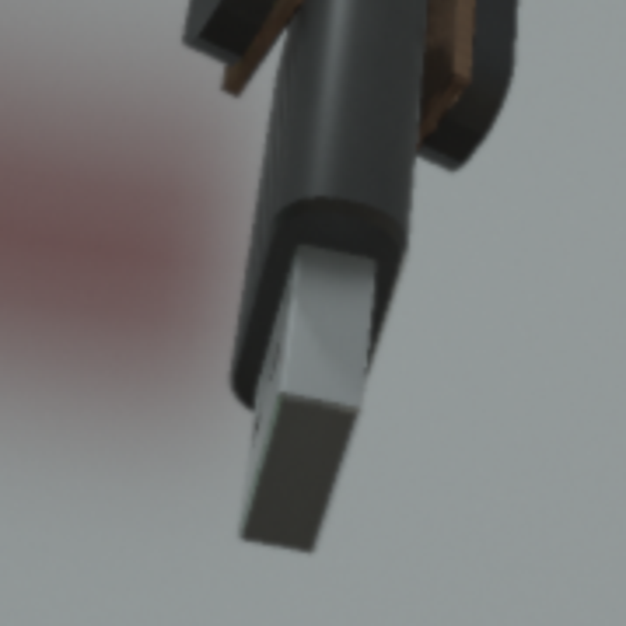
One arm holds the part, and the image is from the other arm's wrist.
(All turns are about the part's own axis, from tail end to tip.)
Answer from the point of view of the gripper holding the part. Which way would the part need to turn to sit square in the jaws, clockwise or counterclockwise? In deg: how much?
16° counterclockwise
